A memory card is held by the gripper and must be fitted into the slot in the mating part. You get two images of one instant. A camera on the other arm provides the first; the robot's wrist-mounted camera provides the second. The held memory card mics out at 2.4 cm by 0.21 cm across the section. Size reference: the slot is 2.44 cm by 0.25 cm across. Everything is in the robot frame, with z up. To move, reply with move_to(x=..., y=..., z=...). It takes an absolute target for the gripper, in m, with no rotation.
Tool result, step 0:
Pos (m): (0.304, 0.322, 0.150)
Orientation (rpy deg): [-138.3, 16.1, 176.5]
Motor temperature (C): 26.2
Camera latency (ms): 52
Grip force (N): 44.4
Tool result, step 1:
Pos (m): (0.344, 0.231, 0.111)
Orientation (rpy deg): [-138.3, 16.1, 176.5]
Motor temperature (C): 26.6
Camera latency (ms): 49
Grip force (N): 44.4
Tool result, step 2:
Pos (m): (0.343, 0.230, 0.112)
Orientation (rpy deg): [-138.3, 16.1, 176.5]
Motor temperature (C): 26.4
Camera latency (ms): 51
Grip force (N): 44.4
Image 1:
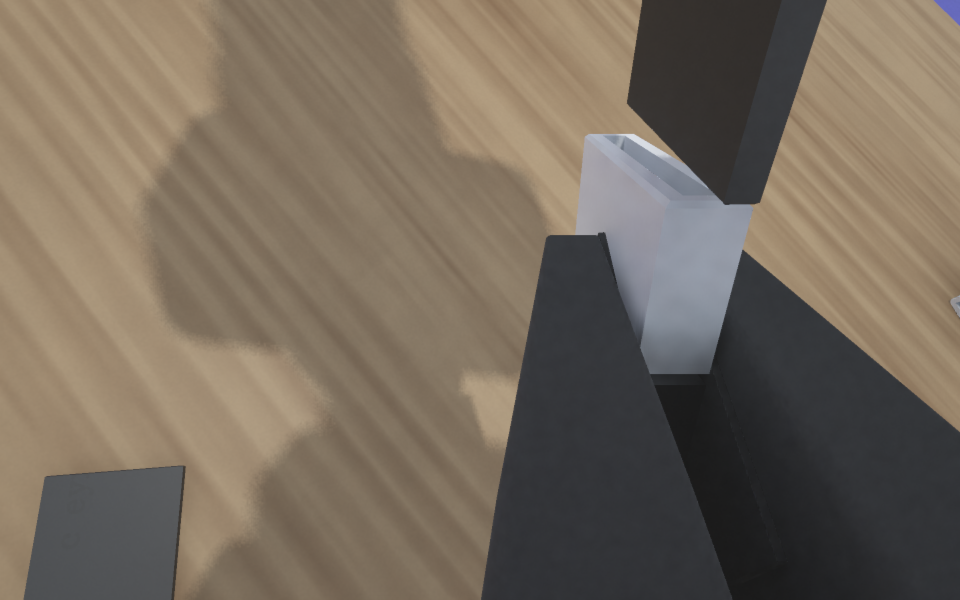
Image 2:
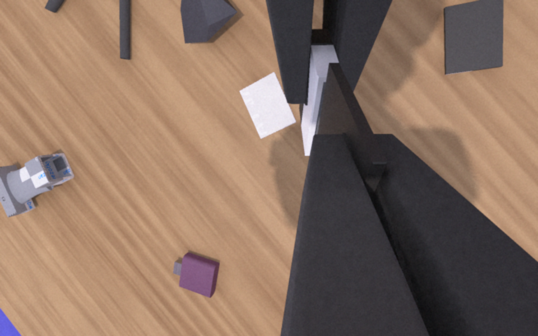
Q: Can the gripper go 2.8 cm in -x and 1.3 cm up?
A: move_to(x=0.315, y=0.230, z=0.125)

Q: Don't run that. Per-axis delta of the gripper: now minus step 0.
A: (0.039, -0.092, -0.038)
